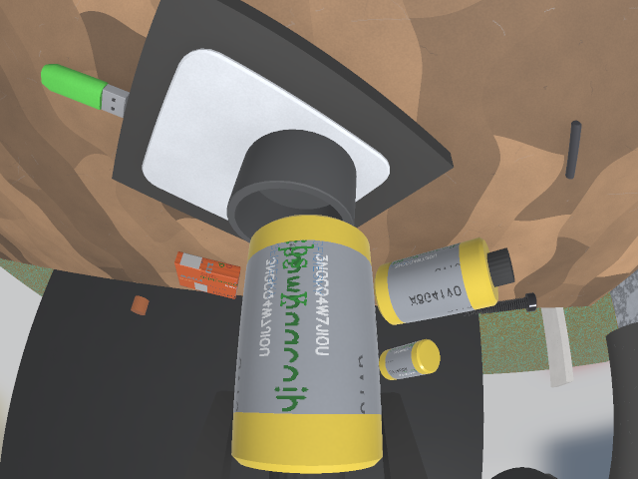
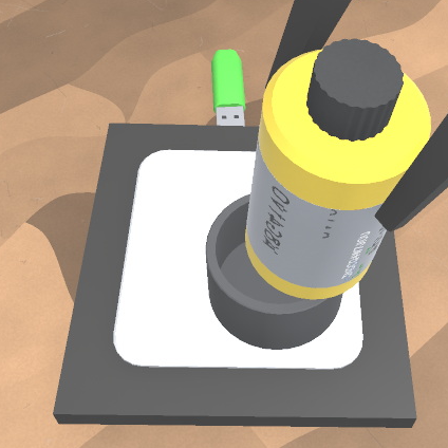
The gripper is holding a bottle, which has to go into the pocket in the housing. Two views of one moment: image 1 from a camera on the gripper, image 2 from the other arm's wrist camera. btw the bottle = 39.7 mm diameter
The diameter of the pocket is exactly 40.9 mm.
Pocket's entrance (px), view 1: (289, 225)
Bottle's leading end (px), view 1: (309, 246)
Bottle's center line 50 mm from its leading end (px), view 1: (307, 402)
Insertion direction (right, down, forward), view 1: [0.11, -0.83, 0.54]
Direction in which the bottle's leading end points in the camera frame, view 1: [0.00, -0.84, 0.54]
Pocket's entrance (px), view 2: (278, 247)
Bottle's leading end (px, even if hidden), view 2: (308, 241)
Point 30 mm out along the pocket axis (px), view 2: (282, 192)
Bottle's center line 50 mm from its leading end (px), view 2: (335, 150)
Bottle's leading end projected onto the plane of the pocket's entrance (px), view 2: (306, 260)
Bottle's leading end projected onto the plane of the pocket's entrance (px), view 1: (313, 220)
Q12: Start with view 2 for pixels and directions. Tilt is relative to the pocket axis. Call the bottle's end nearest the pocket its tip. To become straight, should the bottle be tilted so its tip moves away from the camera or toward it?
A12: It should be tilted so its tip moves toward the camera.
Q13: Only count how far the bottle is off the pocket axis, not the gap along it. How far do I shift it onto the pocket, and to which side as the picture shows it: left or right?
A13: 9.4 mm to the left
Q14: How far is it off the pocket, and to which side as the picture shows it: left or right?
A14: 9.4 mm to the right
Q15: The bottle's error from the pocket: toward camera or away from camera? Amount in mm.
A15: Toward camera, 3.7 mm.
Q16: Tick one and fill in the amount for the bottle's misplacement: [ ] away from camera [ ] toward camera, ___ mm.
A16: Toward camera, 3.7 mm
